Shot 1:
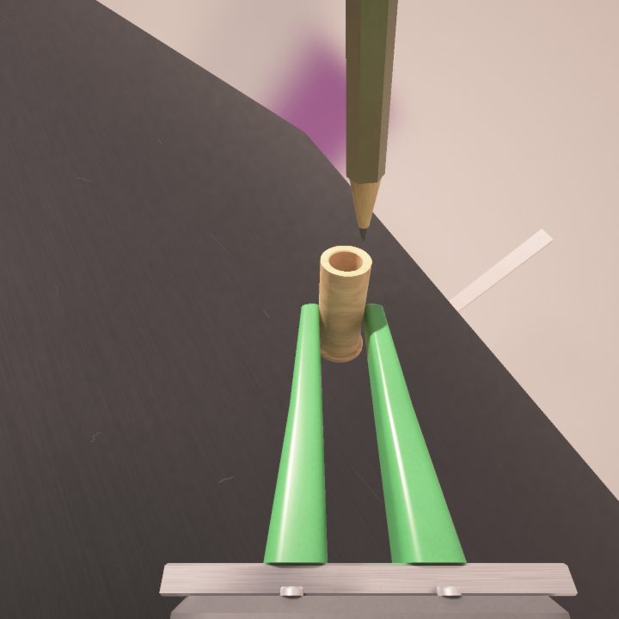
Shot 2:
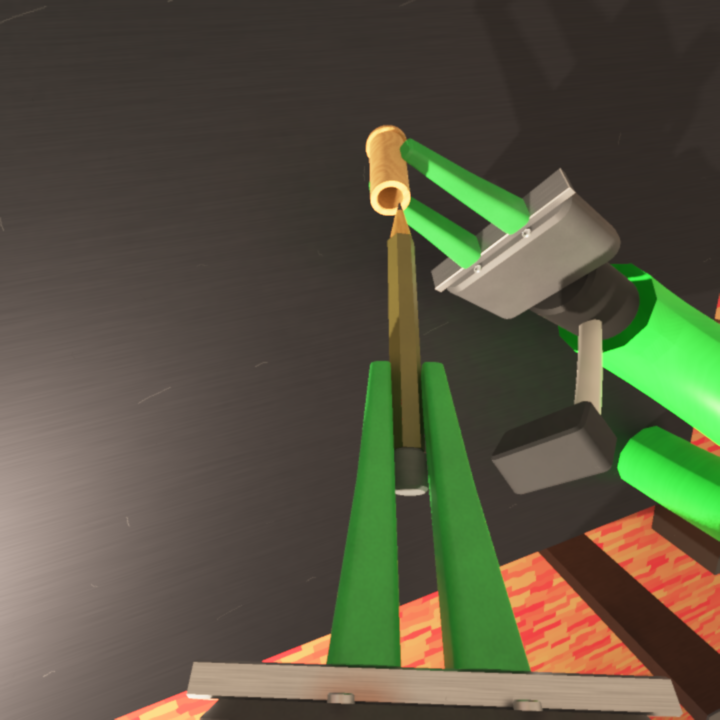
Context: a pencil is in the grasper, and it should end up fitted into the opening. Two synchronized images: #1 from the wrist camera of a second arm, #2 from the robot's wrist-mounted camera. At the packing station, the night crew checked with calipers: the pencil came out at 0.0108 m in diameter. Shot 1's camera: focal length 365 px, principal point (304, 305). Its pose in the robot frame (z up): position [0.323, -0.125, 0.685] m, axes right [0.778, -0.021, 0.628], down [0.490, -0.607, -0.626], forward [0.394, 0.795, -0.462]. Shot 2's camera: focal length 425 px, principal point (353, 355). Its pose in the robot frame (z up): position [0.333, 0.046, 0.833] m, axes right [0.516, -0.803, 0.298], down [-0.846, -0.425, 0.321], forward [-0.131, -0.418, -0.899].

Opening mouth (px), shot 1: (346, 260)
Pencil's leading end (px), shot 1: (363, 240)
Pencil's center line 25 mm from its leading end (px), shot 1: (365, 165)
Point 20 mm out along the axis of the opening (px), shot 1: (351, 207)
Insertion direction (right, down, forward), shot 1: [0.00, 0.72, 0.69]
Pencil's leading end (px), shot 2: (399, 203)
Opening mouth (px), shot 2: (390, 198)
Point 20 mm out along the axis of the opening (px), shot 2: (392, 228)
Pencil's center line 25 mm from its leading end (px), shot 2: (401, 247)
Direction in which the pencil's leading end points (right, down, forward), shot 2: [0.03, -0.87, 0.49]
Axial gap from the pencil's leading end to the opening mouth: 8 mm
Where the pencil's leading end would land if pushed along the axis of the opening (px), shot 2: (398, 191)
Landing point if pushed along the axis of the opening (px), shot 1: (360, 261)
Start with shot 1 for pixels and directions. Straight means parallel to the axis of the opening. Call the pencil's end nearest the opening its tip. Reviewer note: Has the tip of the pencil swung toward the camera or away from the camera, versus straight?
The tip has swung 2.9° away from the camera.
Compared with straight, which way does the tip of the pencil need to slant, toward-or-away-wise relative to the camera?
Toward the camera
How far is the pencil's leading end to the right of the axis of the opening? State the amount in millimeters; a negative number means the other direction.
5
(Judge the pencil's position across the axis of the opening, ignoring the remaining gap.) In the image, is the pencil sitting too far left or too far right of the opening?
Right
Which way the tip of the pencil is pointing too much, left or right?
It points too much to the right.
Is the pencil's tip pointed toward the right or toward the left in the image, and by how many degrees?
Toward the right, 4.5°
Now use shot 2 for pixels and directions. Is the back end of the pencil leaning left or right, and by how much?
Left, 2.1°
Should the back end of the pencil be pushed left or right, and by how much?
Right, 2.1°
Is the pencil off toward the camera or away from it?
toward
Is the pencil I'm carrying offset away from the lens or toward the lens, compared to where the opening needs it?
It's offset toward the lens.
